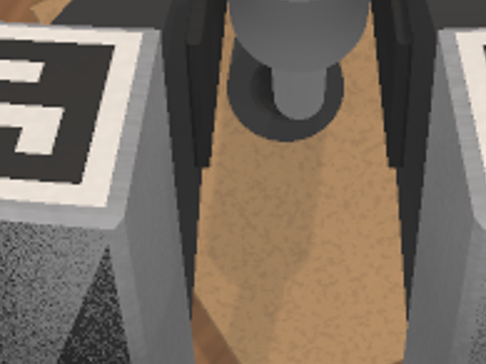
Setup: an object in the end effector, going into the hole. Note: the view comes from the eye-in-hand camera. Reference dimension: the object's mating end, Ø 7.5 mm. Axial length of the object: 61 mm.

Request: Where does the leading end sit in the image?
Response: (299, 95)
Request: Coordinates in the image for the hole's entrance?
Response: (285, 88)
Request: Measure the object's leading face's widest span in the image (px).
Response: 50 px
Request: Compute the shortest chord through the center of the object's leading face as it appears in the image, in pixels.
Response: 46 px
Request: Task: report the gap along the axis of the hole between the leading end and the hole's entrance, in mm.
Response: 2.2 mm
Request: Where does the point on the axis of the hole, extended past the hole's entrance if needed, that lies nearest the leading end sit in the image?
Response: (285, 92)
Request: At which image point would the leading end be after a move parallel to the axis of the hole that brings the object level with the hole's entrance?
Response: (298, 91)
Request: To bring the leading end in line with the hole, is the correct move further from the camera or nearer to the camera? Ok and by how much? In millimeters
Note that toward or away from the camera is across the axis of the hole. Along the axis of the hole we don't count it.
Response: Nearer, 0.7 mm
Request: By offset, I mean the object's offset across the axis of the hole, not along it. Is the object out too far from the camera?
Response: Yes
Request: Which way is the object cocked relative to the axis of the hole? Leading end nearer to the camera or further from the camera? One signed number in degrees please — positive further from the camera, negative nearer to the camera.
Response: 34
